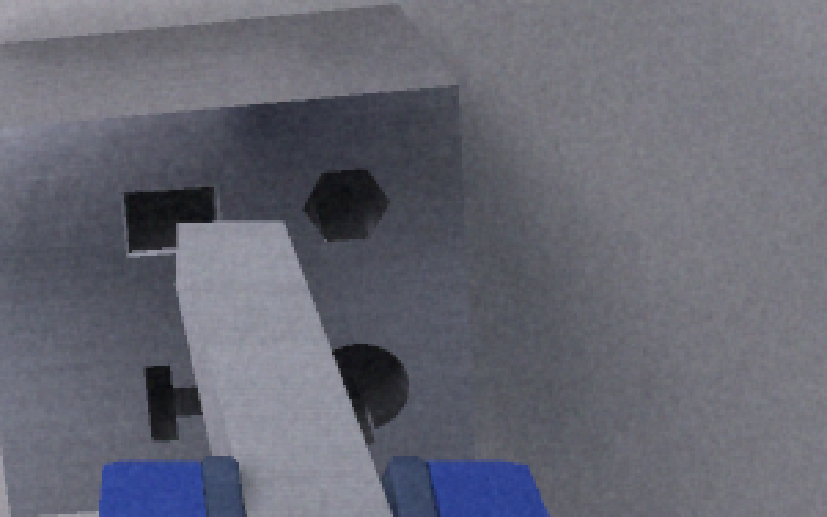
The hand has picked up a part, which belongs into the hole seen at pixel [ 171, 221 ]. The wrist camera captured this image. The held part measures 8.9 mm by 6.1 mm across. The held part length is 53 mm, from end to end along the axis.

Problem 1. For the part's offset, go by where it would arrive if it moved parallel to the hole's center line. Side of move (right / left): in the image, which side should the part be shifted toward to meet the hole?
Left

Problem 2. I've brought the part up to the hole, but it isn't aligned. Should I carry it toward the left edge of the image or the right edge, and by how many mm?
The left edge, 5 mm

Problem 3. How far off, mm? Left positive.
-5 mm

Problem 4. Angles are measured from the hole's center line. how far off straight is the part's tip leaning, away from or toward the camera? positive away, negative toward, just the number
-7°

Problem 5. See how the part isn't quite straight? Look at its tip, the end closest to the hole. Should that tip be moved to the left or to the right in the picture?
Right

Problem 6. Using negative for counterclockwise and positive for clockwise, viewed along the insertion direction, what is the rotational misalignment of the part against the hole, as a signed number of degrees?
+7°

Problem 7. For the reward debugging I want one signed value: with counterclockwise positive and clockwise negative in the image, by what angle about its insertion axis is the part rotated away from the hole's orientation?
-7°

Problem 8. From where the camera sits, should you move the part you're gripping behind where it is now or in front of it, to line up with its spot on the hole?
Behind

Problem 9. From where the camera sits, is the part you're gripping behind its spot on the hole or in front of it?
In front

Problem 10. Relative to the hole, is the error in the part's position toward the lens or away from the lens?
Toward the lens
